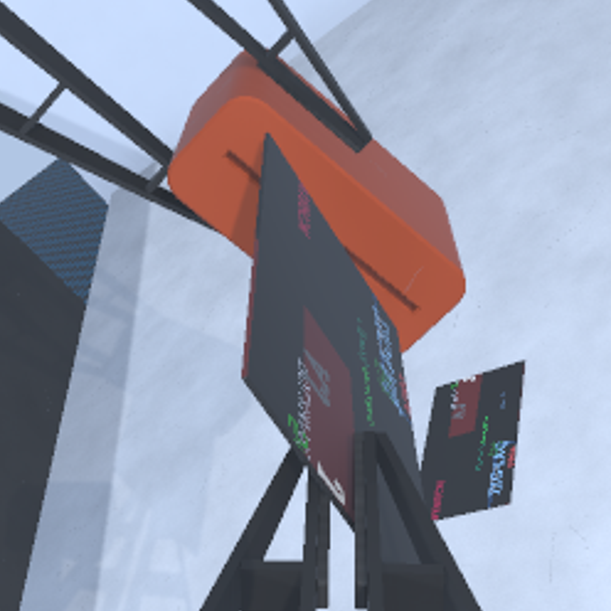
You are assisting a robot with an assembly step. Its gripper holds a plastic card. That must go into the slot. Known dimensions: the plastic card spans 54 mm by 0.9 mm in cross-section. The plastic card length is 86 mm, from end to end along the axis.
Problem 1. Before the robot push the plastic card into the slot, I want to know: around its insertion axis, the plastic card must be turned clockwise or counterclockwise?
Counterclockwise

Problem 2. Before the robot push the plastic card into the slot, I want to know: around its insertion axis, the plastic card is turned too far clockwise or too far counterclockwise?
Too far clockwise

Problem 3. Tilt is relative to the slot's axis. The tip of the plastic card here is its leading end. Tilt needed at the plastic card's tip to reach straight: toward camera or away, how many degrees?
Away, 2°

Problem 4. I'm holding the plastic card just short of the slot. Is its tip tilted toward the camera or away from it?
Toward the camera.

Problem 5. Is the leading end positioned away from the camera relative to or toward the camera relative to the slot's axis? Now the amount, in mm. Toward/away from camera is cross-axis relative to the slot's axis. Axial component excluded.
Toward, 1.7 mm

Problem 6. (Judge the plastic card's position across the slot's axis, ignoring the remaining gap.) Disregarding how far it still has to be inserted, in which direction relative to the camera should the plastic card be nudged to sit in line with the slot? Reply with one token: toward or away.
away
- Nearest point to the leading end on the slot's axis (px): [323, 242]
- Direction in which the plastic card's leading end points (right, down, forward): [0.01, -0.38, 0.93]

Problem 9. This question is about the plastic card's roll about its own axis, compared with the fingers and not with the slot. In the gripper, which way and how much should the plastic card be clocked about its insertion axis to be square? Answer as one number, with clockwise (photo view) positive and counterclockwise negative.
30°
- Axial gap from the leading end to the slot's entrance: 3.7 mm
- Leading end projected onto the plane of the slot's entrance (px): [333, 227]
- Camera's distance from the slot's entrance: 22.4 cm
